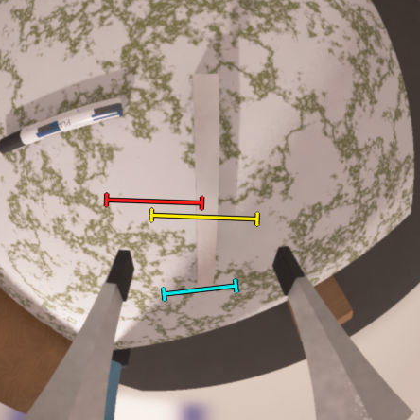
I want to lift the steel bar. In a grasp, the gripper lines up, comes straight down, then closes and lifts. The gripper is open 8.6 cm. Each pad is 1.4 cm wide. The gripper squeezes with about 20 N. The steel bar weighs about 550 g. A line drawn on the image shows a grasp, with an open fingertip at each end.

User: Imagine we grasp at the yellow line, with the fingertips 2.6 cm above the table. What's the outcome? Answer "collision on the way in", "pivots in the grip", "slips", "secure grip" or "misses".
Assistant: misses
